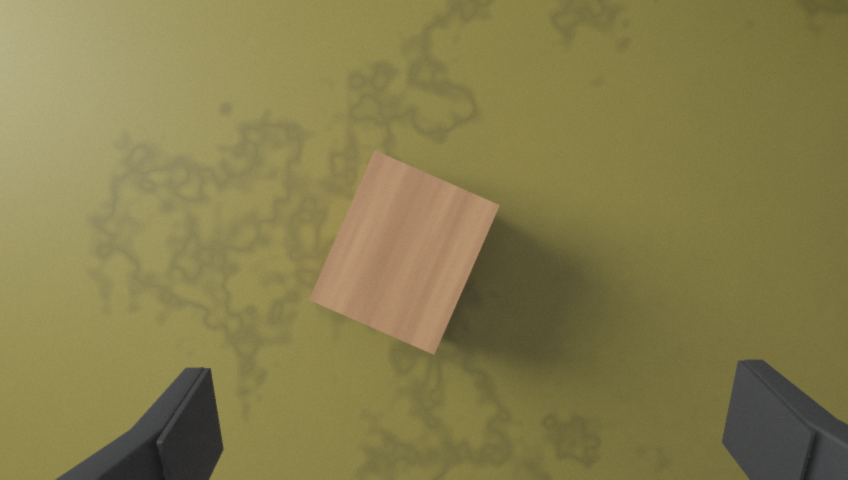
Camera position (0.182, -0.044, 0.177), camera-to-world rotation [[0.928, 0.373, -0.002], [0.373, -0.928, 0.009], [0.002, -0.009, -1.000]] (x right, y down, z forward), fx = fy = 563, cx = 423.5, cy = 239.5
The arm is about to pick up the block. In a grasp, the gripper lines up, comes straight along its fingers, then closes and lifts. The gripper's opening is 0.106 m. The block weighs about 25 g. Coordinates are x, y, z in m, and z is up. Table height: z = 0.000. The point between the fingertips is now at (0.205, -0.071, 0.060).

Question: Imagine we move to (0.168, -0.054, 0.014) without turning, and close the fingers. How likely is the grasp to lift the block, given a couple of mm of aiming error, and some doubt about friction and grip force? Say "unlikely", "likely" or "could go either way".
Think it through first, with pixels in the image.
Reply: Open fingertips: (180, 260) and (546, 255)
Their height above the table: 0.014 m
Way in: clear.
The fingers overlap it by 0.017 m from their tips.
Width at the pads: 0.043 m
Once gripped, the pads press on it head-on.
Weight: about 25 g
Center of mass: (405, 251)
The pads can hold that.
Answer: likely
